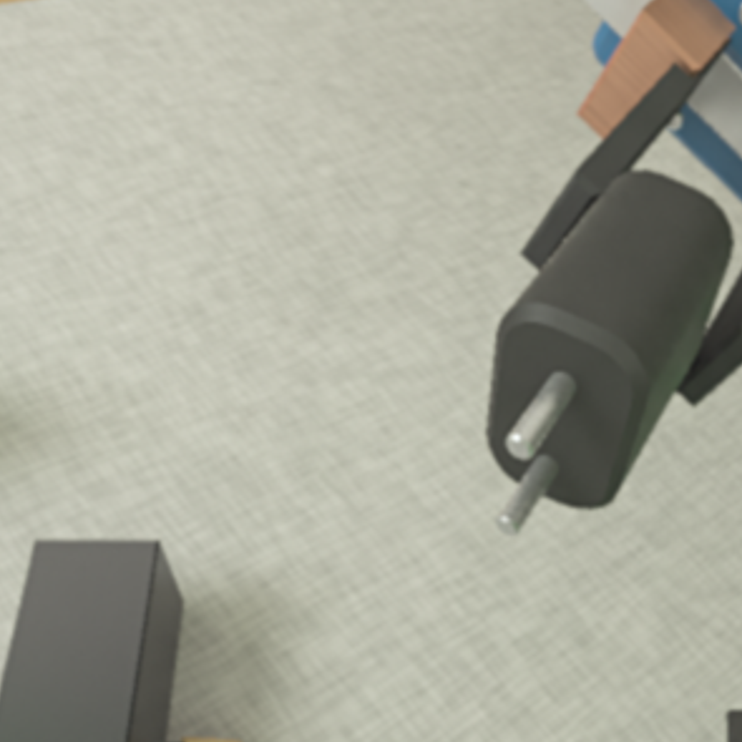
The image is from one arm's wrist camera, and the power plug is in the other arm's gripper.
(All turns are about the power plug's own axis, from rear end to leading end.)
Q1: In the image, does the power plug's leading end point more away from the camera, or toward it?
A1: toward
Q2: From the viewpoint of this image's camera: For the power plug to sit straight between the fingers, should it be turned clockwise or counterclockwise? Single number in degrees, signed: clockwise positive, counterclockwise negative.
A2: 21.8
